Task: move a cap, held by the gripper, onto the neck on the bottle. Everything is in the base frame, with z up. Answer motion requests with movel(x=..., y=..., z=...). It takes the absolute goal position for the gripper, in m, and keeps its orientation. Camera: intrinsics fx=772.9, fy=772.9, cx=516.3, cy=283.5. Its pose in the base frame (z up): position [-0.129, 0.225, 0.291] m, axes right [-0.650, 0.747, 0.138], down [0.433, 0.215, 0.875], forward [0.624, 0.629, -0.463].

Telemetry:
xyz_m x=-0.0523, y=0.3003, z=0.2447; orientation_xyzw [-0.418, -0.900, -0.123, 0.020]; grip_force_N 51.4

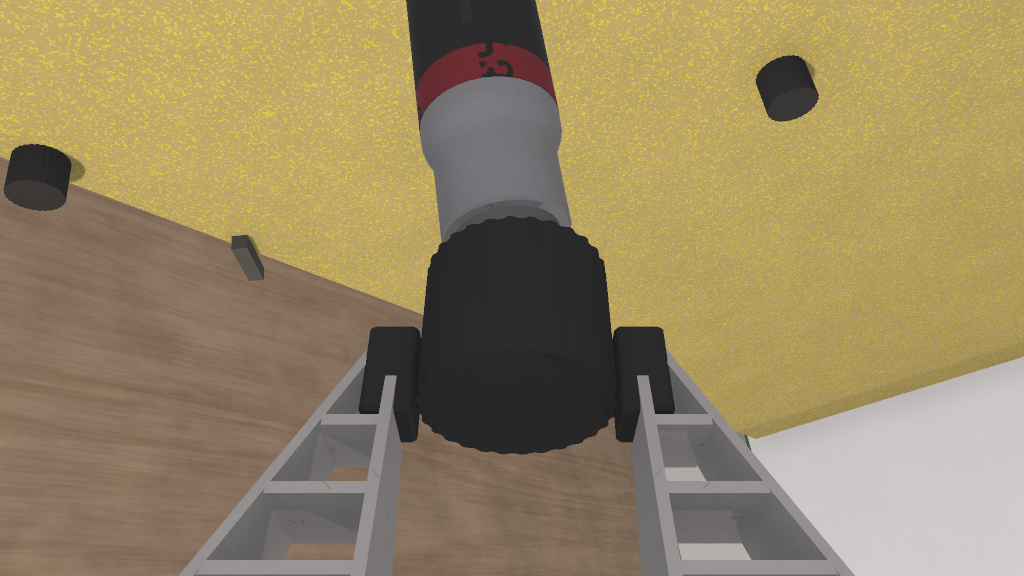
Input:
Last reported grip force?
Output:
51.4 N
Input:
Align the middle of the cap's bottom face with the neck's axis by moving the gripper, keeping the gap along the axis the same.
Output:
movel(x=-0.0496, y=0.3023, z=0.2447)
